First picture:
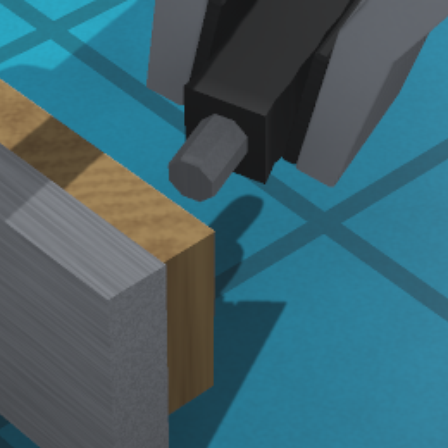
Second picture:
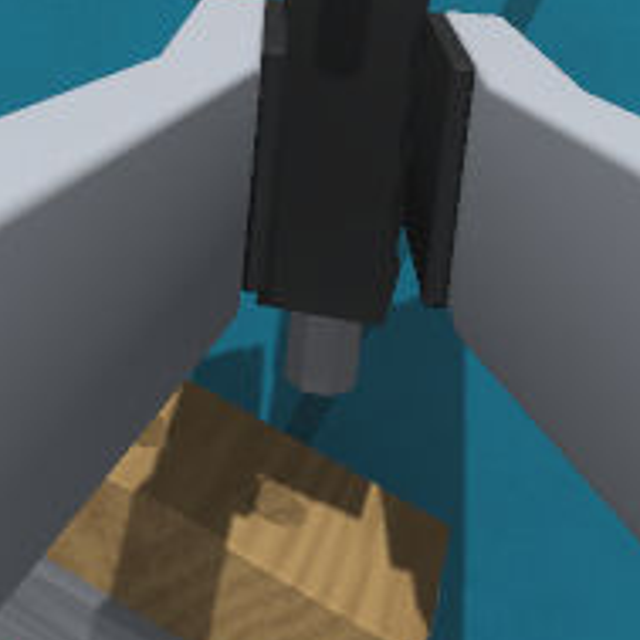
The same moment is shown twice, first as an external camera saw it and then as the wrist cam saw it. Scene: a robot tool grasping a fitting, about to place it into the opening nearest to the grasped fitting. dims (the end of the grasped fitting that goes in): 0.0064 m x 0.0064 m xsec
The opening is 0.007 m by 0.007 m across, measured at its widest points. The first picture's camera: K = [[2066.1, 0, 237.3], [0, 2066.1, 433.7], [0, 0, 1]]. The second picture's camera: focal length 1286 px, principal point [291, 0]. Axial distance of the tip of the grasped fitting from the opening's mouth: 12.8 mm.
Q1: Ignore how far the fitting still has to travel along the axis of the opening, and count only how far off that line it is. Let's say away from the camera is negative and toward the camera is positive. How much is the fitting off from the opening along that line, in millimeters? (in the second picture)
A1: -1 mm
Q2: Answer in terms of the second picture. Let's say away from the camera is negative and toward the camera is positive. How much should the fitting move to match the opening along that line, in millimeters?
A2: +1 mm
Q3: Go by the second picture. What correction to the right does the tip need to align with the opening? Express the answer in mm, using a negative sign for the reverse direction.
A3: +1
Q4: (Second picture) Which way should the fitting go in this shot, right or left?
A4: It should go right.
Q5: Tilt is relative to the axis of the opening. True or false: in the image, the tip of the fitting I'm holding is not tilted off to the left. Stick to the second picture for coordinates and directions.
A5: True
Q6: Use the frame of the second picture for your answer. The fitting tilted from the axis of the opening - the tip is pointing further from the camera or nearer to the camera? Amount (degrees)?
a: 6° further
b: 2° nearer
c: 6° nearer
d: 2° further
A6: a
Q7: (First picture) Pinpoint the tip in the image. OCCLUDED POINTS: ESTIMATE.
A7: [190, 181]
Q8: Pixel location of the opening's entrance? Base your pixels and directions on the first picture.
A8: [117, 225]
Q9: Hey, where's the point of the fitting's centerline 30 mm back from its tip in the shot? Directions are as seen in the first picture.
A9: [300, 35]
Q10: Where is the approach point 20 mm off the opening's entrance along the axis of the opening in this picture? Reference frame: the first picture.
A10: [238, 154]
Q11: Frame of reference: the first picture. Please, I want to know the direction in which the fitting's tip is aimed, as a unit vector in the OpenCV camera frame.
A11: [-0.47, 0.70, -0.53]
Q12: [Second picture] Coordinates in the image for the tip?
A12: [320, 378]
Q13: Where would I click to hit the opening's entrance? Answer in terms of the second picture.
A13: [271, 500]
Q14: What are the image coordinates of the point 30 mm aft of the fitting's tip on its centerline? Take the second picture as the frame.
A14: [352, 70]
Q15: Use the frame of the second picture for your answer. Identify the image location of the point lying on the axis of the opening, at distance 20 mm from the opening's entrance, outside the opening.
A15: [360, 319]
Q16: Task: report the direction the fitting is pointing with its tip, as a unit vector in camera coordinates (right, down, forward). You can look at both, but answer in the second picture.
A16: [-0.09, 0.98, 0.20]
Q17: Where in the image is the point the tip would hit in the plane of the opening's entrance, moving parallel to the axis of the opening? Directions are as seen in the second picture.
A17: [265, 491]
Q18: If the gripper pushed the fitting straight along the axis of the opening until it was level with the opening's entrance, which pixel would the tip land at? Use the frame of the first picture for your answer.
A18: [112, 227]
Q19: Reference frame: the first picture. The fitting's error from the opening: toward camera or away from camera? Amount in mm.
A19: Away from camera, 1 mm.
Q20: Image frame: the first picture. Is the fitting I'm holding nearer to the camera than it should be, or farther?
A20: It's farther than it should be.
